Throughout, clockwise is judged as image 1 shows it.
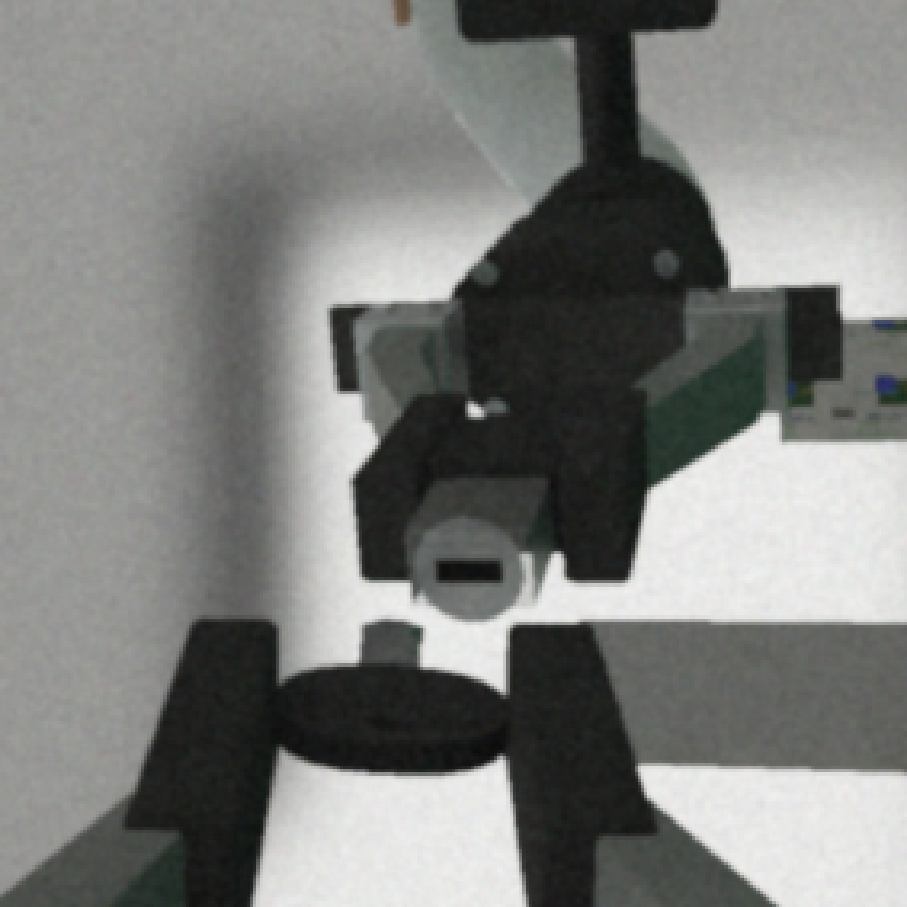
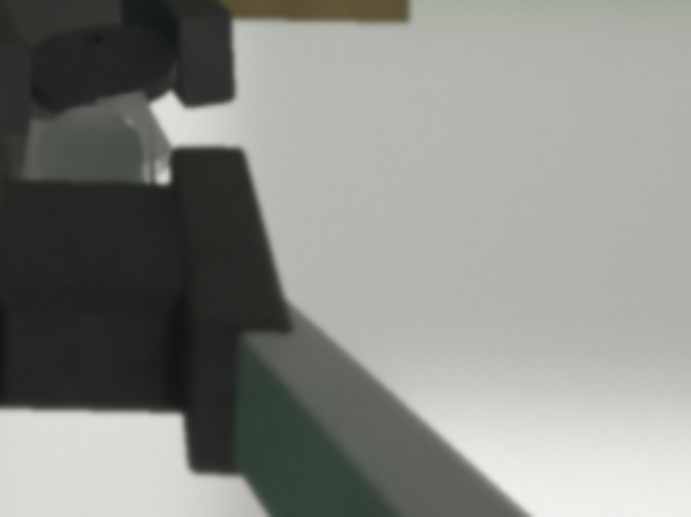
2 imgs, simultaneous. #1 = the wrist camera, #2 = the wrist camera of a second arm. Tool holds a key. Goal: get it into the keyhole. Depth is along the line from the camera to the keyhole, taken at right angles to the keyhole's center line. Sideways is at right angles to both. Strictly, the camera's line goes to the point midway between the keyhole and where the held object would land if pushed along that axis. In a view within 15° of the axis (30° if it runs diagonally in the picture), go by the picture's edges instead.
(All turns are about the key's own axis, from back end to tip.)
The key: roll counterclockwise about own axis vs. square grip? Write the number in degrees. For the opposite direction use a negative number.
-2
